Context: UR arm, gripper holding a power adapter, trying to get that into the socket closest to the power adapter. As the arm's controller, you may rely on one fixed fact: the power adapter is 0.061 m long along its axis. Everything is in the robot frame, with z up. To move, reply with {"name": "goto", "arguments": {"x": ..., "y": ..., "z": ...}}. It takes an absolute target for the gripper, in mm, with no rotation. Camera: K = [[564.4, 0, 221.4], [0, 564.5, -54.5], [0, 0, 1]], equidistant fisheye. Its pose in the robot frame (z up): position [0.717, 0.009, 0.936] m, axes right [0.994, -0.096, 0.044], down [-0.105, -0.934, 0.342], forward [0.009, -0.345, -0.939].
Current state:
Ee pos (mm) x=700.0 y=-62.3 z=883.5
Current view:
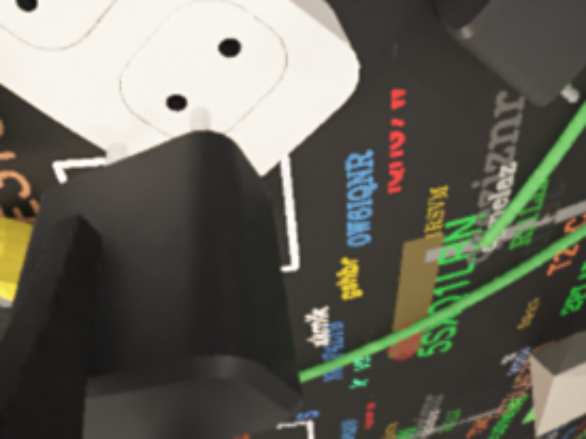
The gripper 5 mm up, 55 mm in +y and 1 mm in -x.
{"name": "goto", "arguments": {"x": 699.0, "y": -7.3, "z": 888.5}}
